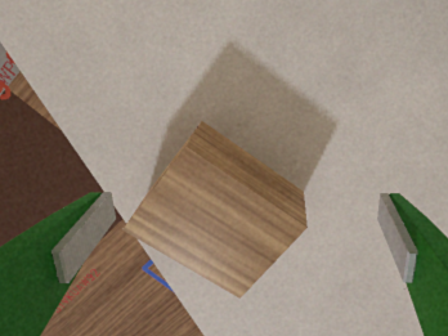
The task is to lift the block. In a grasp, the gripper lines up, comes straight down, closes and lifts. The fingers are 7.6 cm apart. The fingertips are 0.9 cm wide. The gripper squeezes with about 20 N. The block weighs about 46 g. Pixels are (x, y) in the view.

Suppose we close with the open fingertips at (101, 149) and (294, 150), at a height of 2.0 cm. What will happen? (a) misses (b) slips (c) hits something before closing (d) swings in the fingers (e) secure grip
b
